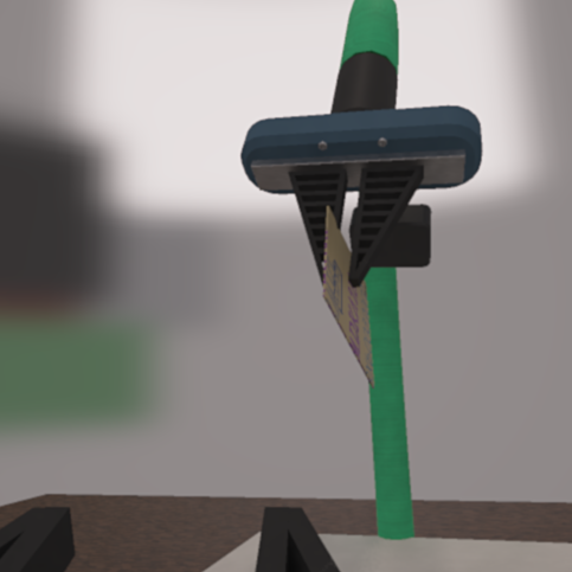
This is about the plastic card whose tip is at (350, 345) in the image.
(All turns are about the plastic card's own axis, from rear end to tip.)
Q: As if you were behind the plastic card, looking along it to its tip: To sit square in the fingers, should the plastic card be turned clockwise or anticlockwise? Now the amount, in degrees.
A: Anticlockwise, 18.2°

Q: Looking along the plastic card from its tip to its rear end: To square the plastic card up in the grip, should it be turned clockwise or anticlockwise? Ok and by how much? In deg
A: Clockwise, 18.2°

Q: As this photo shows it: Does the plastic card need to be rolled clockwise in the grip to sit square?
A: Yes

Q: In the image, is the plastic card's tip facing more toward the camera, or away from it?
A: Toward

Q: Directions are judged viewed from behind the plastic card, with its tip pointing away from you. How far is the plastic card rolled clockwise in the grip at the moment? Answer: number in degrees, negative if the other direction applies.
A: 18.2
